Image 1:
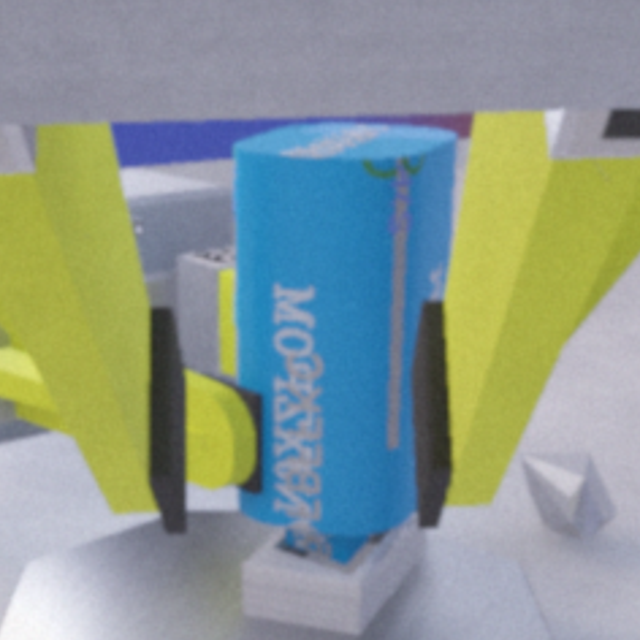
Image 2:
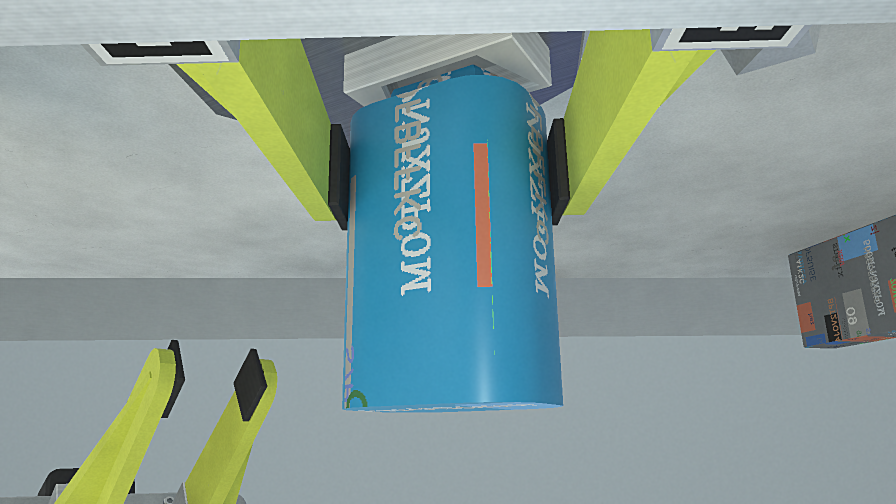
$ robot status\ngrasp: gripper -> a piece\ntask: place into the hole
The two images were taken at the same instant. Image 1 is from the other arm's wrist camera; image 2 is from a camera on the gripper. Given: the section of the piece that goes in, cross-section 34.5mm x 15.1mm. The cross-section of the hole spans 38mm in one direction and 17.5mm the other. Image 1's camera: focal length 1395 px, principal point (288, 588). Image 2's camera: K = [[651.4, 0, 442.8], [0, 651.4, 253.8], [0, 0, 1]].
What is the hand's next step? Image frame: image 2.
It's lined up and straight, so push it straight in.

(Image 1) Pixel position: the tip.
(339, 530)

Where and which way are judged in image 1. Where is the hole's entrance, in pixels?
(340, 531)

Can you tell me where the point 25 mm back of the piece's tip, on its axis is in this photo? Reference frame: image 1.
(342, 412)

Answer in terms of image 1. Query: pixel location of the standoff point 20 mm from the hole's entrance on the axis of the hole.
(342, 437)

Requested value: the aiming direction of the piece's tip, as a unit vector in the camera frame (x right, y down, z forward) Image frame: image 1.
[0.00, 0.91, 0.42]

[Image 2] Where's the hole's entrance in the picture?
(447, 90)

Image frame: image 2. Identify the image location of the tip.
(447, 90)

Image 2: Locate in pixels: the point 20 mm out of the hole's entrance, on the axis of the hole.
(448, 164)

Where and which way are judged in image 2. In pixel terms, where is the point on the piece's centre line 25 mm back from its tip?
(448, 185)

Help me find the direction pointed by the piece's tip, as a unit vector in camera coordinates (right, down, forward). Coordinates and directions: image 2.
[-0.01, -0.96, 0.27]

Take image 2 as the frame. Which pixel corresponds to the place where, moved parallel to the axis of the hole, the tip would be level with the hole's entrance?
(447, 89)

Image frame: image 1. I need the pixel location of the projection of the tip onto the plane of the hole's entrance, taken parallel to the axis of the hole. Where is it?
(339, 531)
